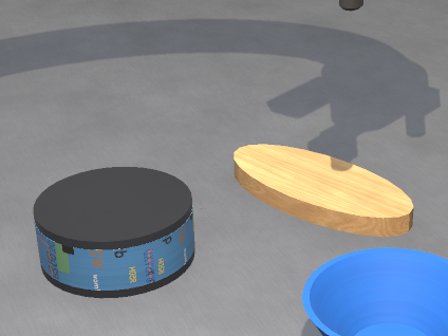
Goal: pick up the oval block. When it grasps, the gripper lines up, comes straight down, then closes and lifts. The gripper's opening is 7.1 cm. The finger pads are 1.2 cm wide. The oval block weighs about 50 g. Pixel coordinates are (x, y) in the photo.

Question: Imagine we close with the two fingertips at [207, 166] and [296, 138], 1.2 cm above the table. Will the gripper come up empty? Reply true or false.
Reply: true
